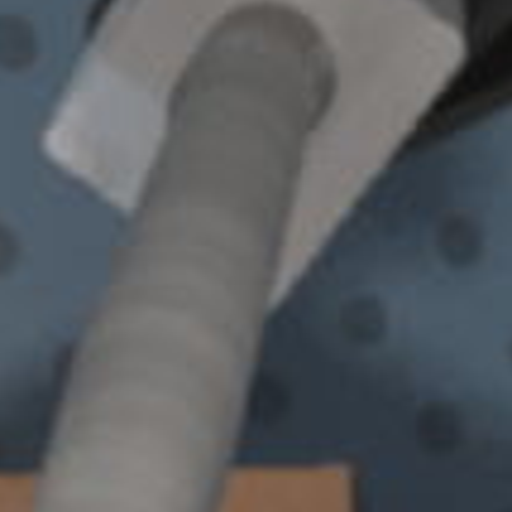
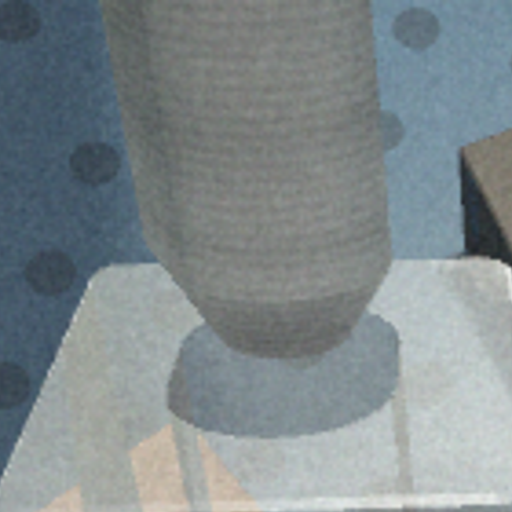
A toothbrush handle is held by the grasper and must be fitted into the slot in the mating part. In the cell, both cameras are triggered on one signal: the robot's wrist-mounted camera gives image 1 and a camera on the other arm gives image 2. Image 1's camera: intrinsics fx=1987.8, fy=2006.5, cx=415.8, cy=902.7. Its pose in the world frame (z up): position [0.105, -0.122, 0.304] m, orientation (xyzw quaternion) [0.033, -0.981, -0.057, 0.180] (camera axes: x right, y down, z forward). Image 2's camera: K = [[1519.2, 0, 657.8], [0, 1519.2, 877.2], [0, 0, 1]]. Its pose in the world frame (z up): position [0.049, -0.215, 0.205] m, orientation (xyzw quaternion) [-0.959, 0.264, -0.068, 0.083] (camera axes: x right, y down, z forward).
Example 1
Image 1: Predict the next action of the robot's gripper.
Roll the toothbrush handle 22.8 degrees clockwise, as seen from its back end. Then guide it straight in.
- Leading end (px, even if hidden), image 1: x=250, y=109
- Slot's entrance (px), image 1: x=250, y=99
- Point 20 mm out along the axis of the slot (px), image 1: x=231, y=176
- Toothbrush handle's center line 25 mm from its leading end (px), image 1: x=216, y=217
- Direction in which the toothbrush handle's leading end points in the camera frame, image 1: [0.04, -0.63, 0.77]
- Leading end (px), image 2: x=277, y=324
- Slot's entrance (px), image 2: x=286, y=364
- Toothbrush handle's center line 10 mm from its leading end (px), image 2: x=249, y=118
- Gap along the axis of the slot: 2 mm
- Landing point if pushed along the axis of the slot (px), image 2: x=283, y=364
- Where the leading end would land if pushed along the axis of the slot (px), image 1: x=251, y=101
